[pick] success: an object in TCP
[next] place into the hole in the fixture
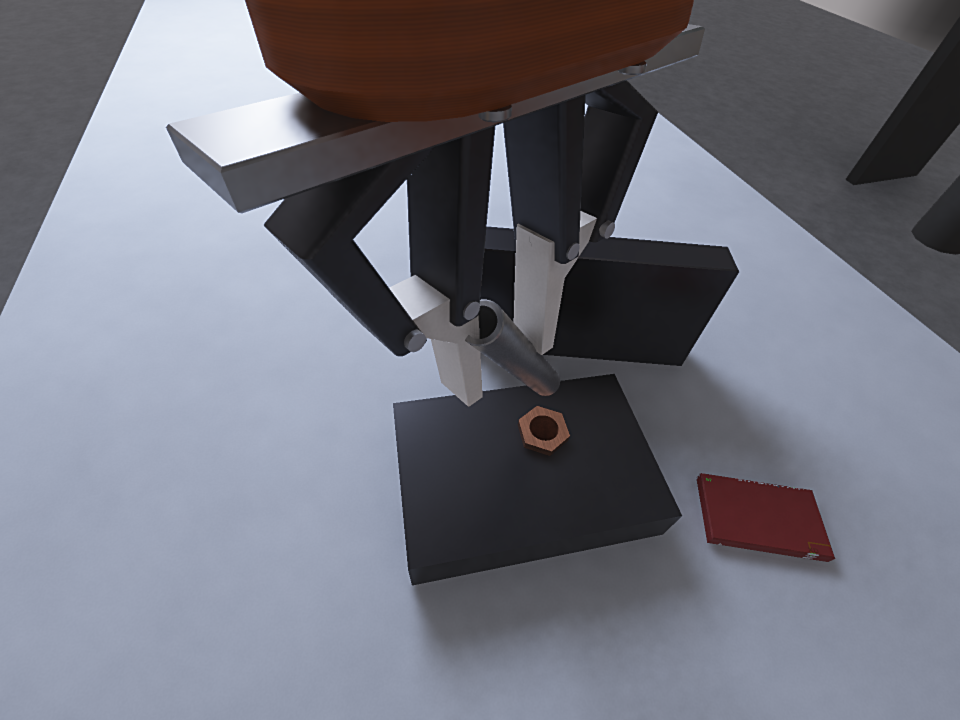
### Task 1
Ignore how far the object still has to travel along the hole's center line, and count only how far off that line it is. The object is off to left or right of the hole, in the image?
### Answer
Left

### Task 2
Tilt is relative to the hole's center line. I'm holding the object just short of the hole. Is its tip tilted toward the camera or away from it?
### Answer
Away from the camera.

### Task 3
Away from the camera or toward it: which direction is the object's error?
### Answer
Away from the camera.

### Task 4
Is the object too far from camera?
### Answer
Yes

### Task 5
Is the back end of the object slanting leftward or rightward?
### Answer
It slants leftward.
